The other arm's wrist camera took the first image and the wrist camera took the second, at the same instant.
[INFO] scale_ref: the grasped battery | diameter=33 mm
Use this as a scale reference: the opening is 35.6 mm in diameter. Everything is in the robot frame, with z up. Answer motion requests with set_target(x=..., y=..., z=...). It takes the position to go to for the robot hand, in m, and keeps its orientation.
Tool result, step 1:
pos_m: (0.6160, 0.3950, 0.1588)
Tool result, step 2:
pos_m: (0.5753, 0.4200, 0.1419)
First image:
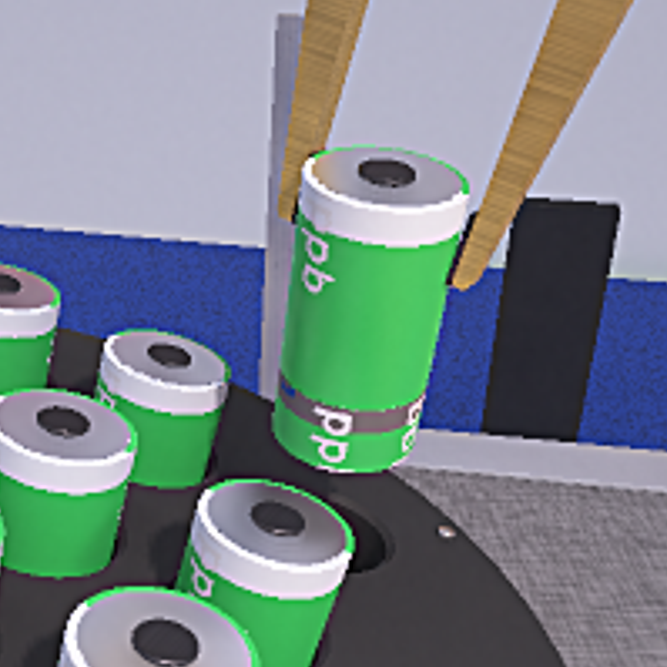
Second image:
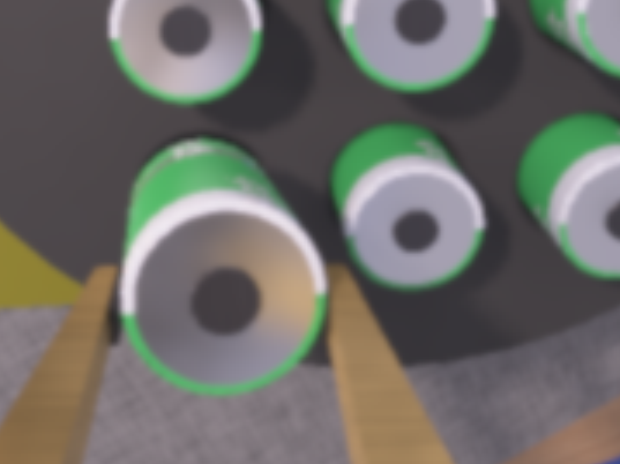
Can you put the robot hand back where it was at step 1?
set_target(x=0.6160, y=0.3950, z=0.1588)
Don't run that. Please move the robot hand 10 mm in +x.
set_target(x=0.5853, y=0.4200, z=0.1419)
